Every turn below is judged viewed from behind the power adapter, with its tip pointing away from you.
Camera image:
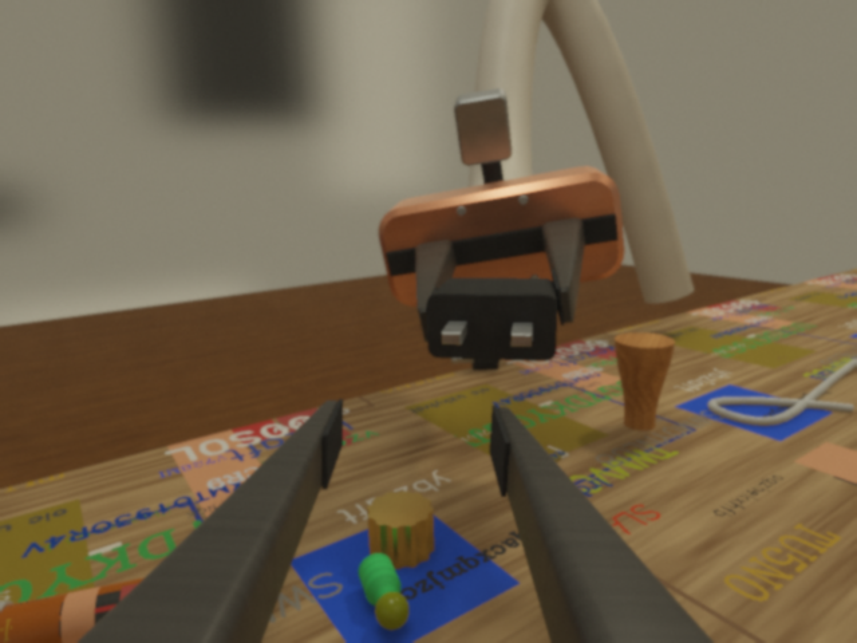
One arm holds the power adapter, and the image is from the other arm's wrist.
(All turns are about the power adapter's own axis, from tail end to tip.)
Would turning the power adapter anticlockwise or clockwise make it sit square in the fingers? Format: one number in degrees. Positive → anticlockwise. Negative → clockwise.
-9

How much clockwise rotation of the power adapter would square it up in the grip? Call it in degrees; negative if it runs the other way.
9
